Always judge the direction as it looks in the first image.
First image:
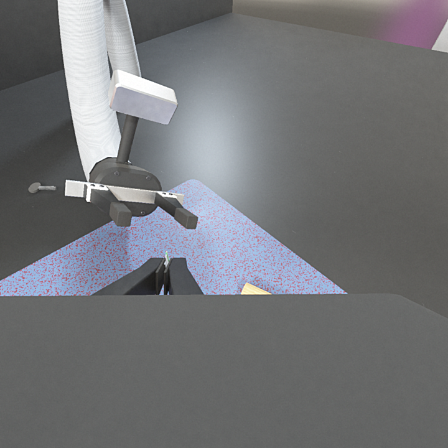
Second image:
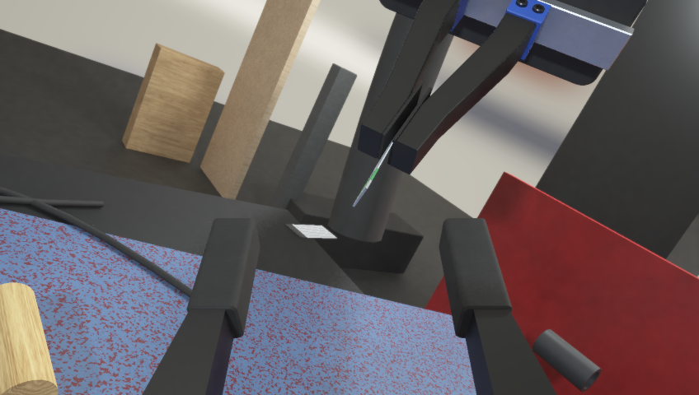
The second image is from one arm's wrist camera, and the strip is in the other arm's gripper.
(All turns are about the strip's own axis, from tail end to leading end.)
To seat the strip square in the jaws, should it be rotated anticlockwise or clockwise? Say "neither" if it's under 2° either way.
clockwise
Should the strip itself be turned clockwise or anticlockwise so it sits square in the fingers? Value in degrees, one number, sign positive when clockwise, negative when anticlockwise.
14
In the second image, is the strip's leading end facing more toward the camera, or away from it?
toward
